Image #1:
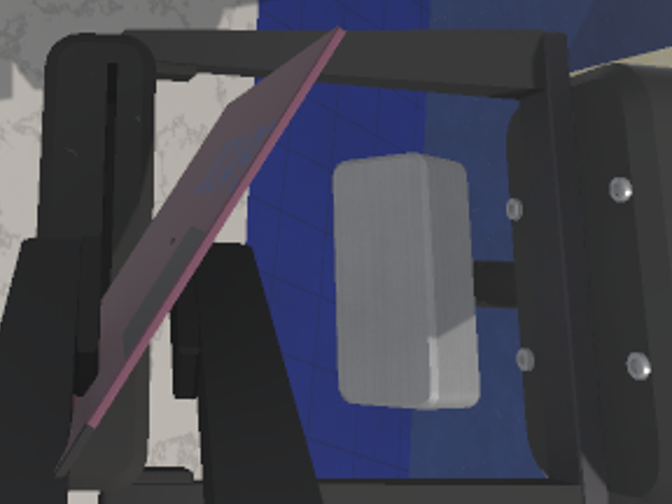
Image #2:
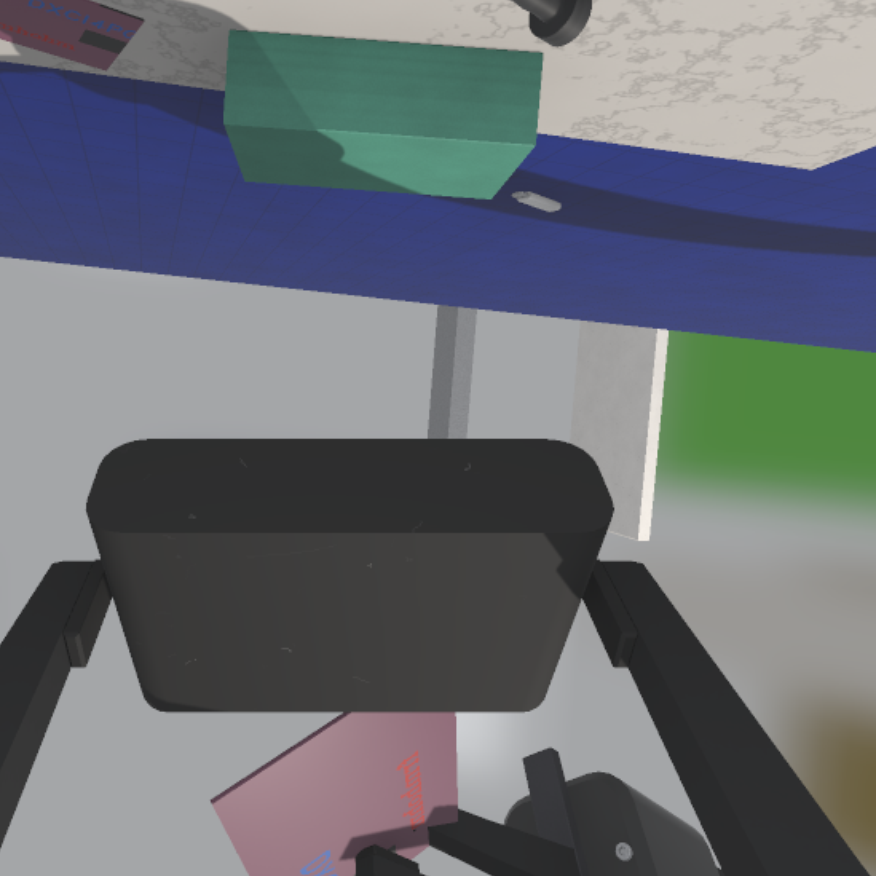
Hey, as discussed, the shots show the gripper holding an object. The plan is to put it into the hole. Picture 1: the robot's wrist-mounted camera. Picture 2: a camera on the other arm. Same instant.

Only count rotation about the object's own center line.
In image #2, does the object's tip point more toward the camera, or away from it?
toward
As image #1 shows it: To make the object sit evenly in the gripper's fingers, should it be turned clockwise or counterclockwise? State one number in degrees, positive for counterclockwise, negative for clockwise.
+32
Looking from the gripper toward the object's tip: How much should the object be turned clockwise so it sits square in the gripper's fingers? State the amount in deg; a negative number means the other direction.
-32
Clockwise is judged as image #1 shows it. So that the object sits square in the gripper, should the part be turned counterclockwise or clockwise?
counterclockwise
